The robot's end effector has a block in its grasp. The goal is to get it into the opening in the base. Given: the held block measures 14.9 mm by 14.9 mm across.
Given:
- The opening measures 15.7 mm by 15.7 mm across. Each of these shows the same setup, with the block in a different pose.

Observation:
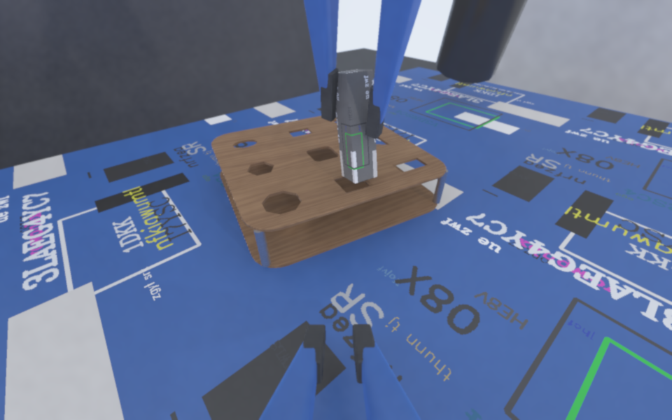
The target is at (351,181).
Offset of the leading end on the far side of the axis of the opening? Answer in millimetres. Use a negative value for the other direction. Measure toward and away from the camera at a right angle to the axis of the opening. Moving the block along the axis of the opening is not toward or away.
0.5

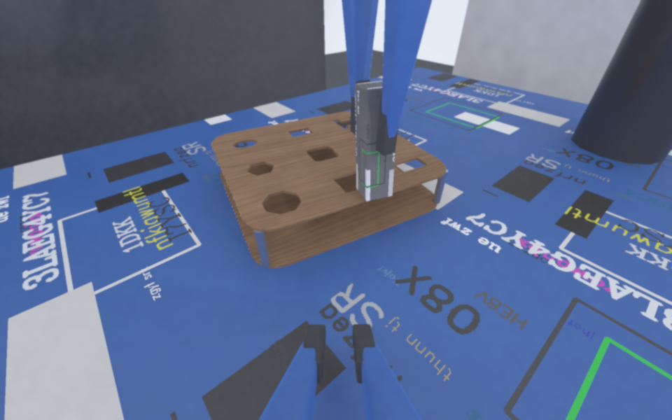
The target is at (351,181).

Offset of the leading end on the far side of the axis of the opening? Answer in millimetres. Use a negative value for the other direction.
-11.3

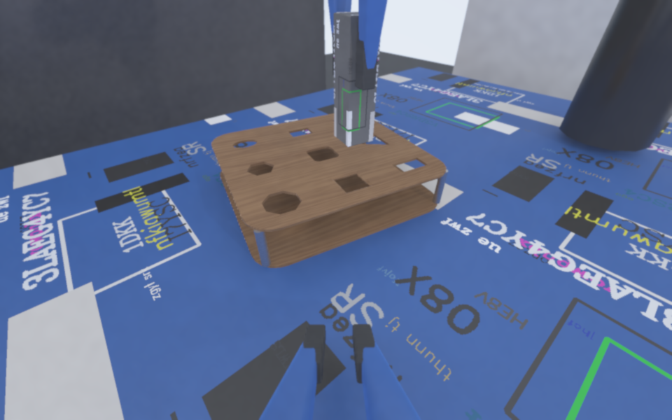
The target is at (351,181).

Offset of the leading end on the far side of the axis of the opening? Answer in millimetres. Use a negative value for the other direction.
0.0

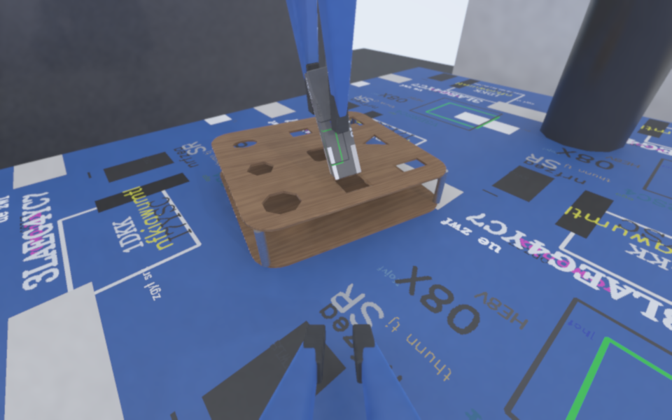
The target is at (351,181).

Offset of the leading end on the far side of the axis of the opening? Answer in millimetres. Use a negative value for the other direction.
-0.4

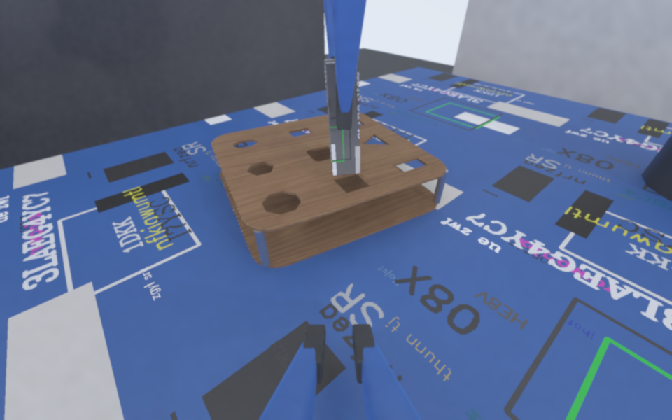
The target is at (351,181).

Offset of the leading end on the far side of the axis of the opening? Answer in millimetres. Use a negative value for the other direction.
0.2

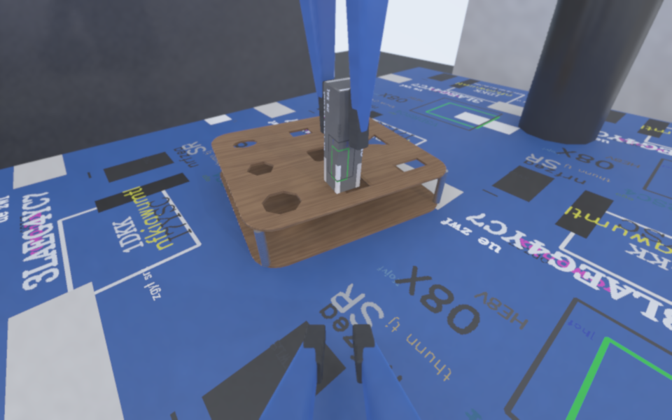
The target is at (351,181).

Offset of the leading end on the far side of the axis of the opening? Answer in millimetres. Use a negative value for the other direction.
-3.3
